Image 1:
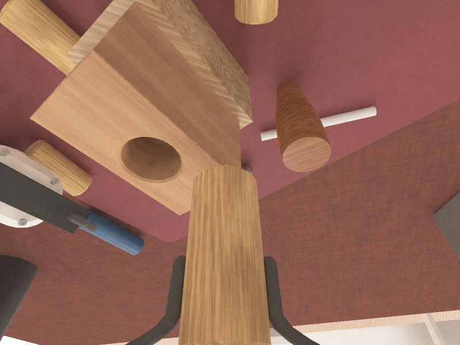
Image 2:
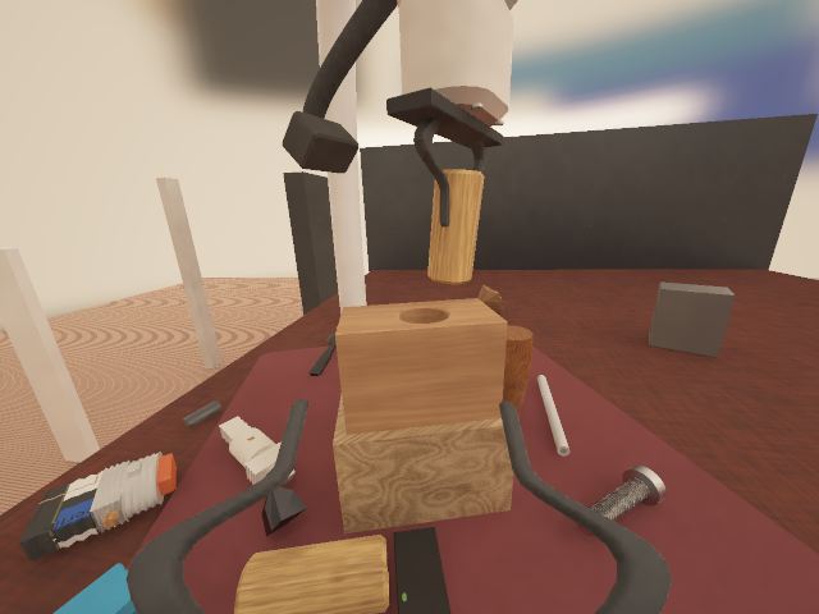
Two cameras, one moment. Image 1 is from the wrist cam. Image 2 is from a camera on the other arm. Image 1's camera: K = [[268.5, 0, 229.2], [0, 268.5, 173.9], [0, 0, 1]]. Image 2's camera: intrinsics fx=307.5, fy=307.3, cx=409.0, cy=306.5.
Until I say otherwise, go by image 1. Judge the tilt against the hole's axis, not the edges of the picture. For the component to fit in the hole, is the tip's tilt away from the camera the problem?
No
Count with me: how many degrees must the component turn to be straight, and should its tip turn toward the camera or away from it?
5 degrees, away from the camera.
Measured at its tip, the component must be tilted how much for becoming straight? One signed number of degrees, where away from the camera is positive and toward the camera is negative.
+5°
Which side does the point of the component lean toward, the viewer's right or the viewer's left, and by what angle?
The viewer's left, 2°
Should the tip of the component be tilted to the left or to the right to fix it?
The tip should be tilted to the right.
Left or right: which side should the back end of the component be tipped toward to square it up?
Left
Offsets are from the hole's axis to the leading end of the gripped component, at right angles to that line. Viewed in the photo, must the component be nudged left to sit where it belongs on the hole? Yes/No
Yes
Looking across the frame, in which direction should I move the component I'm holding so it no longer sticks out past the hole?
To the left.
